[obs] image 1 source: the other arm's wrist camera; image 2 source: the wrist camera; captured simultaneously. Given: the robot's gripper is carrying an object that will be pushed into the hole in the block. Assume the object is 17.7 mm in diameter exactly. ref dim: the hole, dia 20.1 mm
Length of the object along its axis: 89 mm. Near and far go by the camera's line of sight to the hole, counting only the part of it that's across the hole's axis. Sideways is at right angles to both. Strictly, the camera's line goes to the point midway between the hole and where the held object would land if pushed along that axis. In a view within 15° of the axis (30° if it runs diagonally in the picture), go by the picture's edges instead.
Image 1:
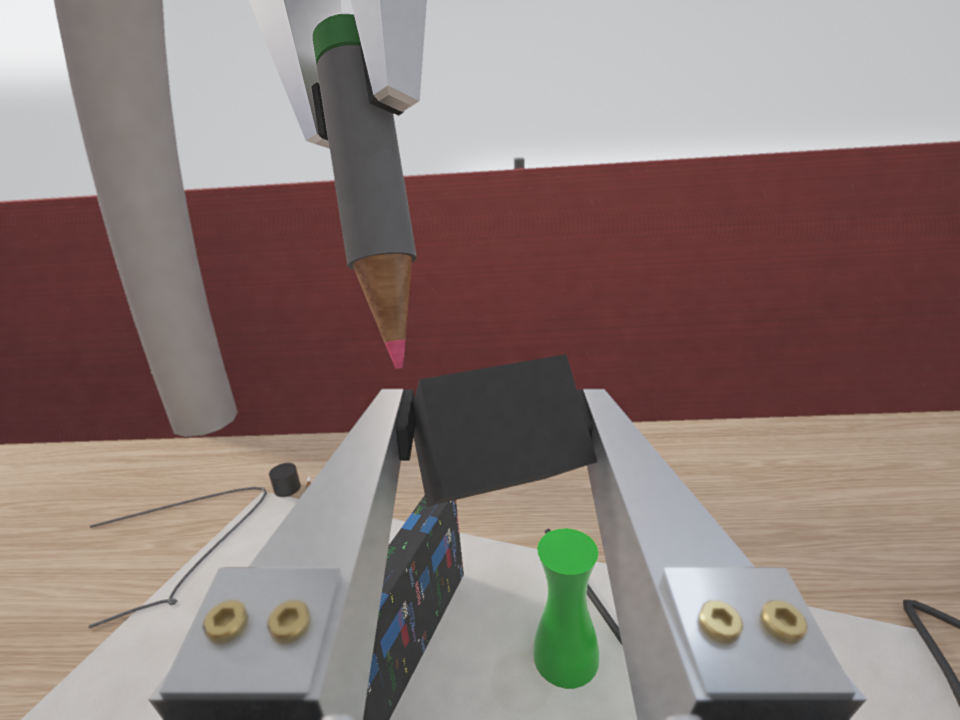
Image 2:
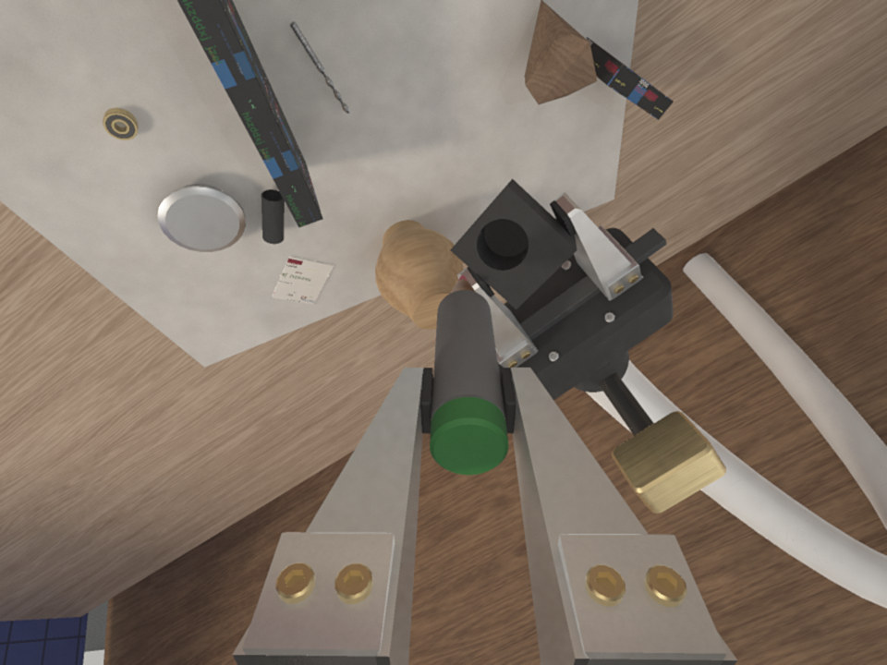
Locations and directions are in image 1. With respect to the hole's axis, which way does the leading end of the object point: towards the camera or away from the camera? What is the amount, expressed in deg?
away, 14°
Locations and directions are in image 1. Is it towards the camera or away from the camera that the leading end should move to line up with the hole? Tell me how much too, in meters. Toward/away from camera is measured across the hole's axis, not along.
towards, 0.0008 m
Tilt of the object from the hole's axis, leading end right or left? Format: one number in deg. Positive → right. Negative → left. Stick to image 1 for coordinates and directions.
-3
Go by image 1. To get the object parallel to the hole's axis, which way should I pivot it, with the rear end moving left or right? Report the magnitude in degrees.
left, 3°
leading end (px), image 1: (399, 368)
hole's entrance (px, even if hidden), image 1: (473, 392)
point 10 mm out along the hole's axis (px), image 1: (464, 356)
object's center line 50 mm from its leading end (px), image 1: (369, 178)
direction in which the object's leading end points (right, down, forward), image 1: [0.16, 0.99, -0.04]
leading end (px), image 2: (462, 277)
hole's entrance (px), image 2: (502, 245)
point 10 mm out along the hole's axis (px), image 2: (499, 251)
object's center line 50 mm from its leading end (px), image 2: (465, 351)
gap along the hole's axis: 0.0107 m
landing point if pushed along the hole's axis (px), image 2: (467, 269)
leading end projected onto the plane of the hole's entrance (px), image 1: (407, 408)
